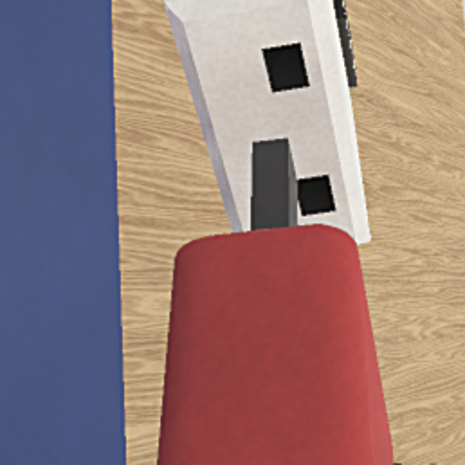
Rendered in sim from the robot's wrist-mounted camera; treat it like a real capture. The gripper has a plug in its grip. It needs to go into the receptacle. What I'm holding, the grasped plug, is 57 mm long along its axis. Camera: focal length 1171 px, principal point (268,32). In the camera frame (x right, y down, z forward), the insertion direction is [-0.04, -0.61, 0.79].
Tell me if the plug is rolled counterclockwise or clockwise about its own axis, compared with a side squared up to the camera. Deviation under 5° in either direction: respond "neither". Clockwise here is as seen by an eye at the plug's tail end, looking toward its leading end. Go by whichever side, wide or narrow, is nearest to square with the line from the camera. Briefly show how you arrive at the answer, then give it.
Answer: Across its leading end, its midline runs from (272,225) to (306,221)
Square to the camera, that would run from (272,223) to (306,223)
So it's rolled about 8° counterclockwise
Answer: Counterclockwise

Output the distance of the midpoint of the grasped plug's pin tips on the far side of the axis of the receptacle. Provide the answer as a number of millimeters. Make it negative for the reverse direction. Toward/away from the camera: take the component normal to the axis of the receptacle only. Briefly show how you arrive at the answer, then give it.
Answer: Leading end at (289,223), receptacle at (301,134)
Gap along the axis ≈ 12.6 mm
Pushed straight in, it lands at (284,149)
Its miss has a component of 13.3 px to the far side
Scale that way ≈ 5.86 px/mm
Offset = 13.3 / 5.86 = 2.3 mm
Answer: +2.3

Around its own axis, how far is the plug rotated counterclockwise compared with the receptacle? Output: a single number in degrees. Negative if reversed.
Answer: -1

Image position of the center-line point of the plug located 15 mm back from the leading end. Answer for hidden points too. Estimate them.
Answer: (291,328)

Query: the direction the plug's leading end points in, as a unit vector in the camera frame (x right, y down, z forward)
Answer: [0.00, -0.62, 0.78]

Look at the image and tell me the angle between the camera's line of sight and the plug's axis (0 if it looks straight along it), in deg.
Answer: 48

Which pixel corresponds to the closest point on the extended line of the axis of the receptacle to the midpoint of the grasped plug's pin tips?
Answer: (307,208)
